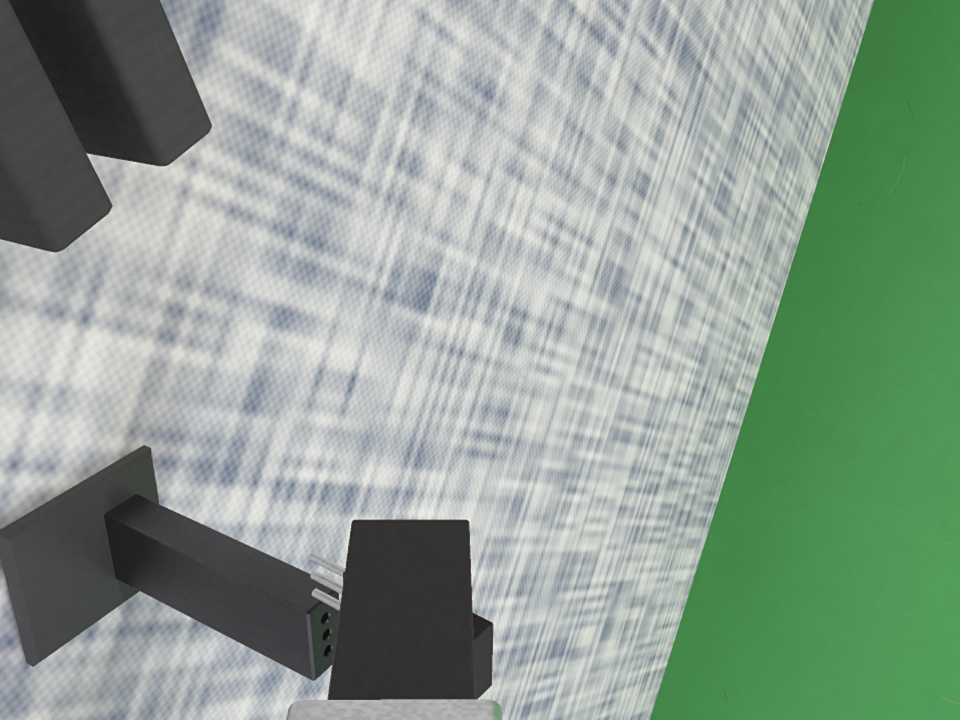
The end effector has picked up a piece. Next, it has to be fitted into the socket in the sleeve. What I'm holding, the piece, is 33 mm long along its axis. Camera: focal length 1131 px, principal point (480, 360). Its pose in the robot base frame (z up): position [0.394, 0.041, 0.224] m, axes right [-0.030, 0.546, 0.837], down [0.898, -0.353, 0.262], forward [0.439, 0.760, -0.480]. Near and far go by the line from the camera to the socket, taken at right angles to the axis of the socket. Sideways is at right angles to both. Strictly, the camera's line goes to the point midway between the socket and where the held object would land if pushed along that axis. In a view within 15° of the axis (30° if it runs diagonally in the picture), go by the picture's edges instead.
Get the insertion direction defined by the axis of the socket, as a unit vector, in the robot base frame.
[0.00, 0.00, -1.00]
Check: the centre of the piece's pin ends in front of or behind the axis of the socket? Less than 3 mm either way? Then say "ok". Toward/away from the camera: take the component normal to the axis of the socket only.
in front
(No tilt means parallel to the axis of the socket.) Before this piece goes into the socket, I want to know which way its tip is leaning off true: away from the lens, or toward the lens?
Away from the lens
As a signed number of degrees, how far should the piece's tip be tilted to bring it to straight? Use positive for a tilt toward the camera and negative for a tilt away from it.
+2°
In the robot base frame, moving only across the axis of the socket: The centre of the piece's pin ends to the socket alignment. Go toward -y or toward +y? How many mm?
2.8 mm +y
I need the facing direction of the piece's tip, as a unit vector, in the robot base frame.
[0.00, 0.06, -1.00]
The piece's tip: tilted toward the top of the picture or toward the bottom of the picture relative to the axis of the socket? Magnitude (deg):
2° up
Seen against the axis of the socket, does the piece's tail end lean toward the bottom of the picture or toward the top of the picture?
down
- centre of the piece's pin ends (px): (313, 574)
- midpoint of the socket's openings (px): (327, 634)
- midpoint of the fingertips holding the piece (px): (411, 598)
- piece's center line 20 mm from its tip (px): (412, 626)
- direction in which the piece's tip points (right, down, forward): [-0.81, -0.28, 0.52]
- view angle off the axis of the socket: 59°
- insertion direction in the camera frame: [-0.84, -0.26, 0.48]
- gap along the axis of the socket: 0.2 mm
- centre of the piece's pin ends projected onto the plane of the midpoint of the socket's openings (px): (312, 574)
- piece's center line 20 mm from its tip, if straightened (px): (417, 622)
